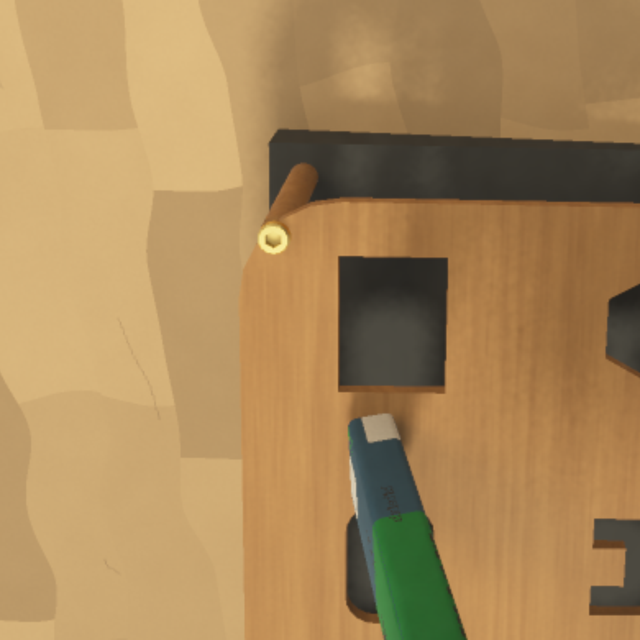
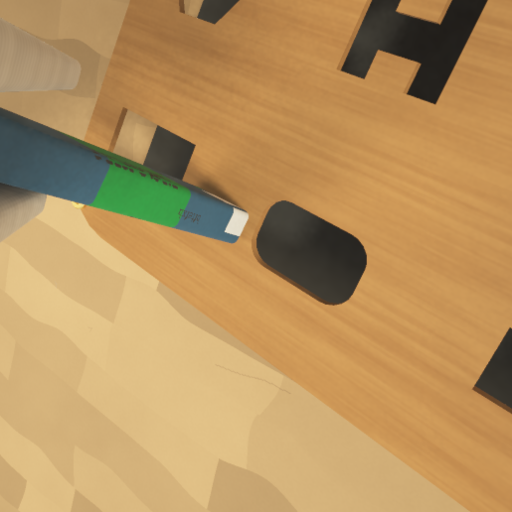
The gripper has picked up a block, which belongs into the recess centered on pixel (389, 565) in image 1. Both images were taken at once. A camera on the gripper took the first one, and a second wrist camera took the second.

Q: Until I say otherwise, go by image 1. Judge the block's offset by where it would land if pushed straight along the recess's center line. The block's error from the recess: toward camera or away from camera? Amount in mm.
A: Toward camera, 19.2 mm.
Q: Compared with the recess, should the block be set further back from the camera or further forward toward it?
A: Further back
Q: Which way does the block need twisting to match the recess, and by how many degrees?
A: Clockwise, 3°
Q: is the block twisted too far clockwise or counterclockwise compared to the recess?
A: counterclockwise
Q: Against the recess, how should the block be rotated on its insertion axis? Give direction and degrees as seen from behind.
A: Clockwise 3°
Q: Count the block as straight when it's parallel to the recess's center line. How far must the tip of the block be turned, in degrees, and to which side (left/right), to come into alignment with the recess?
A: 13 degrees, right
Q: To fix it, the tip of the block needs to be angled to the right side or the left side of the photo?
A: It needs to be angled to the right side.
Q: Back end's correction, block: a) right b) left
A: b
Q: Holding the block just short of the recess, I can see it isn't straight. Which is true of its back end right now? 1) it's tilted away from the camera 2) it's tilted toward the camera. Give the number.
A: 2
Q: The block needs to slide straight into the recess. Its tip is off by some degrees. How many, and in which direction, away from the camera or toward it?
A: 2 degrees, away from the camera.
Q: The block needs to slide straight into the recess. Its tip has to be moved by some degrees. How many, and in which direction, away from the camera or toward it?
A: 2 degrees, toward the camera.
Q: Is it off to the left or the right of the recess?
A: left
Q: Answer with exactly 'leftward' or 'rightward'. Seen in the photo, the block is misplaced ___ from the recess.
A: leftward
